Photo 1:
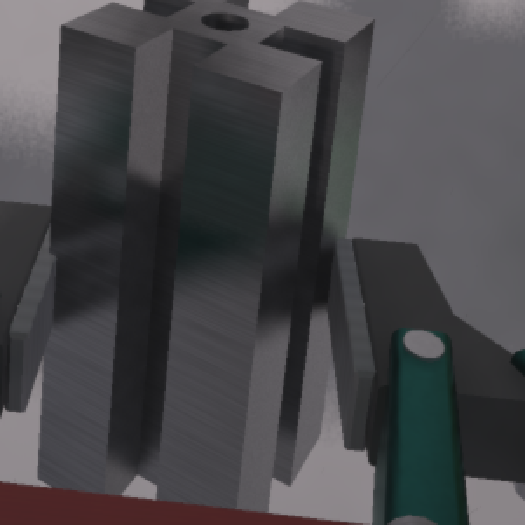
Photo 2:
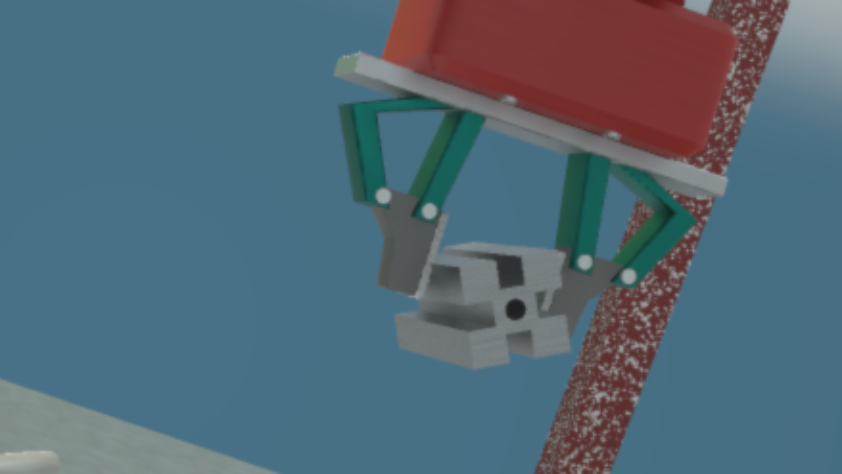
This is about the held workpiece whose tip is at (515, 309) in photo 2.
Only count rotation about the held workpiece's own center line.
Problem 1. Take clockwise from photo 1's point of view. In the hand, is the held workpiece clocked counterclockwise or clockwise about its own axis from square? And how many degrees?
Clockwise, 27°
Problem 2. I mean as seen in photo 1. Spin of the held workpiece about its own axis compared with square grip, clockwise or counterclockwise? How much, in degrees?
Clockwise, 27°
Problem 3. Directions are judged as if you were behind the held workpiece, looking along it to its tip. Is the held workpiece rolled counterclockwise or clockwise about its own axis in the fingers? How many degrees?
Clockwise, 27°
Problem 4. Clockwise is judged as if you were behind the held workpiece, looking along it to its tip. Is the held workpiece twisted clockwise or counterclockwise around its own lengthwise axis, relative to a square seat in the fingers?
Clockwise
